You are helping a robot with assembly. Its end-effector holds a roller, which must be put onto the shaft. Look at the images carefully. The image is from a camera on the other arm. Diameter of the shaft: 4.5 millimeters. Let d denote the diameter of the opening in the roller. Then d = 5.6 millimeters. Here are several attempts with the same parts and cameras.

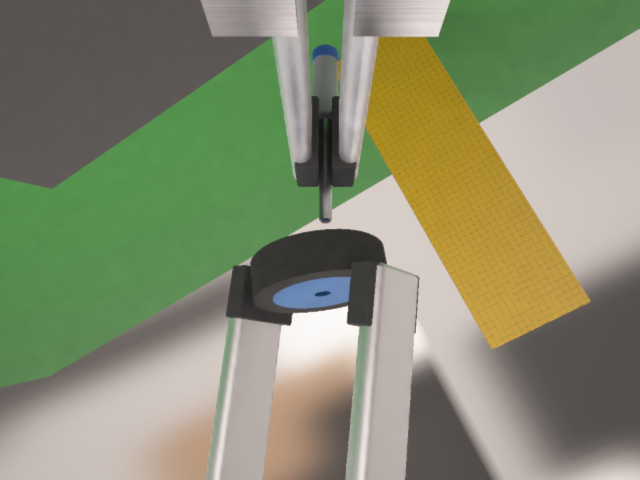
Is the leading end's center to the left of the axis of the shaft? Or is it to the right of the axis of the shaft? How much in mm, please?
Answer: 2.8 mm left

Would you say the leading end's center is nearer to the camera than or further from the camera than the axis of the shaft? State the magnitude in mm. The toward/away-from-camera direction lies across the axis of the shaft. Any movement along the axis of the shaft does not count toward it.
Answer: 1.6 mm further
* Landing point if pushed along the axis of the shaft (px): [317, 223]

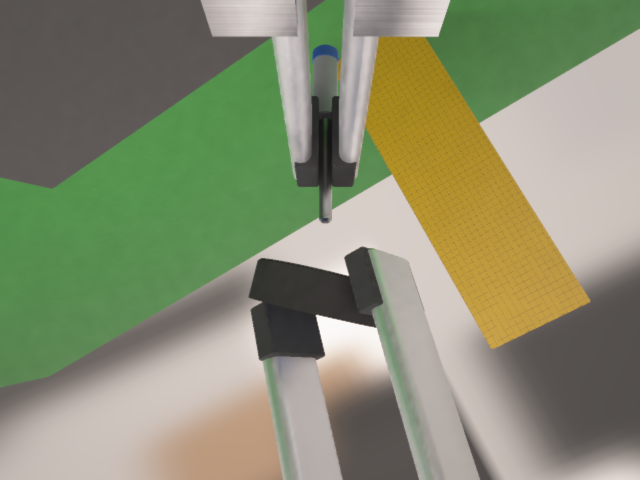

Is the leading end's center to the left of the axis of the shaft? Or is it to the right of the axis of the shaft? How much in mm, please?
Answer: 0.6 mm left

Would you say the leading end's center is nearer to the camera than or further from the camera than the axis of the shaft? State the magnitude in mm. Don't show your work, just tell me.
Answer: 3.6 mm further
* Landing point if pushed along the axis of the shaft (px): [323, 225]

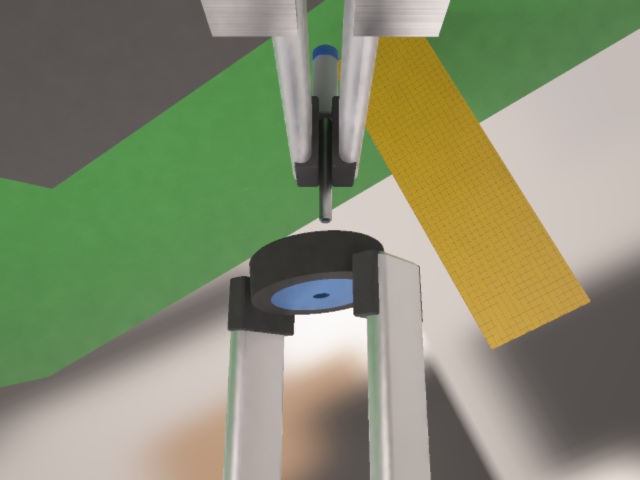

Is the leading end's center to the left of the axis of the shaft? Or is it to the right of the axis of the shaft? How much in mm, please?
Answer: 2.9 mm left

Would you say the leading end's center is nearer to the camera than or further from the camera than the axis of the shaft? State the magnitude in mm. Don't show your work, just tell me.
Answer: 0.6 mm further
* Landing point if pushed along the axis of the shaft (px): [316, 222]

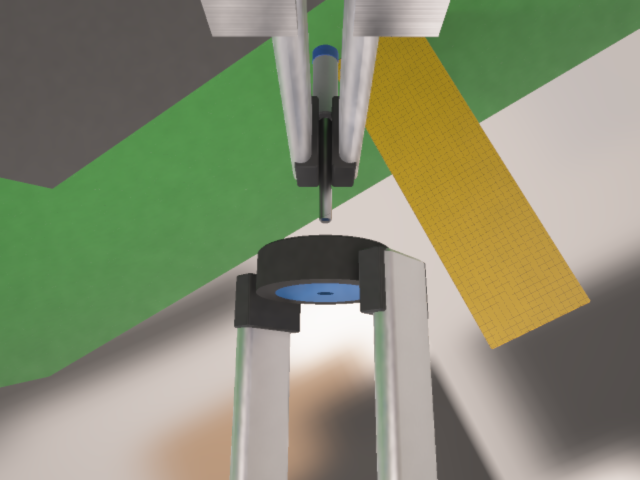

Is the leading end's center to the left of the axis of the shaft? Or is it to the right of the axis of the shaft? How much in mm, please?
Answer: 0.0 mm

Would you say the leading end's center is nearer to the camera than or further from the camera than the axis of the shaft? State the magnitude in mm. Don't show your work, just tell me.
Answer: 0.0 mm
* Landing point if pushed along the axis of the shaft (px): [325, 222]

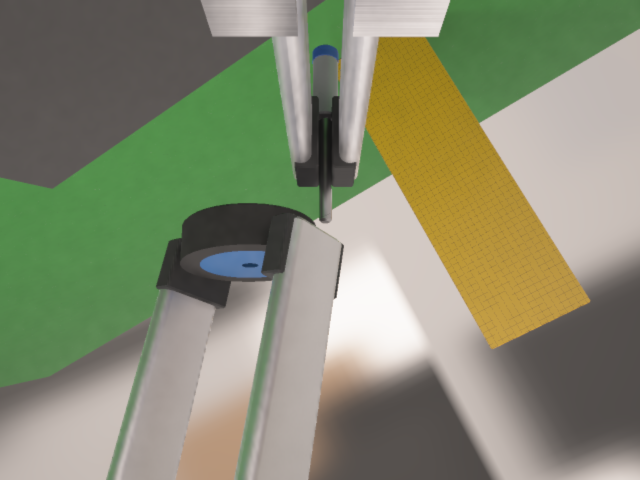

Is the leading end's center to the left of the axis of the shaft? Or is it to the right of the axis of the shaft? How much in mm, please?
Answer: 25.6 mm left

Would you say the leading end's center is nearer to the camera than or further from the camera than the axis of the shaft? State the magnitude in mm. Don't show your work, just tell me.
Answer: 2.9 mm further
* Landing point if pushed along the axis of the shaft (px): [250, 223]

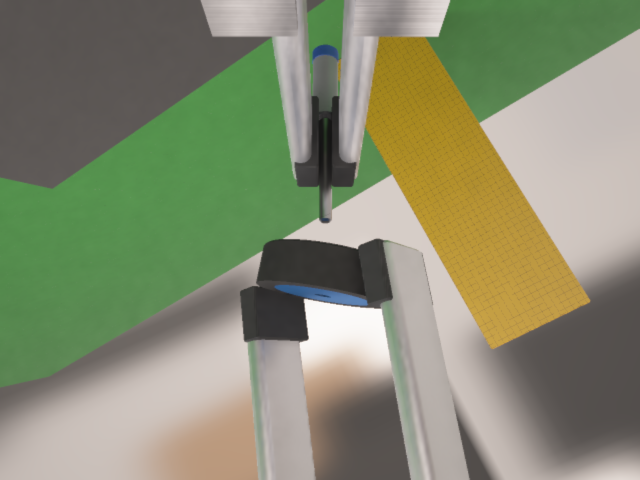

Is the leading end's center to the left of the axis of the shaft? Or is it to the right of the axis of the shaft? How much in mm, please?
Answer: 1.4 mm right

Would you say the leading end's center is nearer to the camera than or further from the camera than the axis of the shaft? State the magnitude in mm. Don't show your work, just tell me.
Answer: 2.7 mm further
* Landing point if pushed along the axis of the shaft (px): [329, 224]

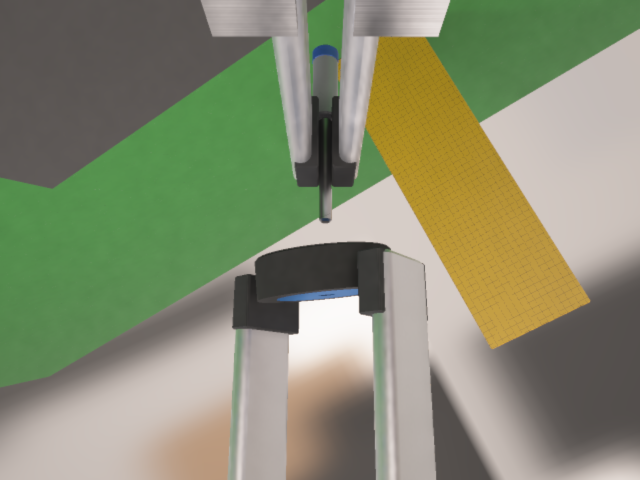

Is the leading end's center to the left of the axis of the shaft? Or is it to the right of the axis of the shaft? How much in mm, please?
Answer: 0.9 mm left

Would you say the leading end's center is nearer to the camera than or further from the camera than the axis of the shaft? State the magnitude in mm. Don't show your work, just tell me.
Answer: 1.3 mm nearer
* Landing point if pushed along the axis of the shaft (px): [322, 220]

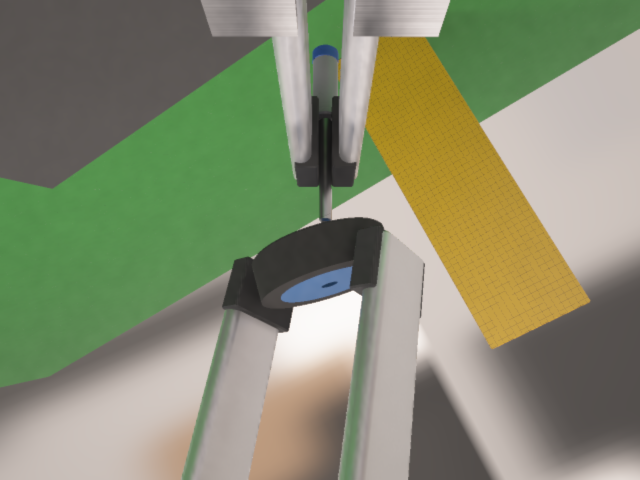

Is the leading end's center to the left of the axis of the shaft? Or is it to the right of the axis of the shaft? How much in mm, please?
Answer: 2.5 mm left

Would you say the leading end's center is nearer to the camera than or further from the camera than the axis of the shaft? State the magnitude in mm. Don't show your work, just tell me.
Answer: 2.9 mm nearer
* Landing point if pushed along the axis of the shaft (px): [317, 219]
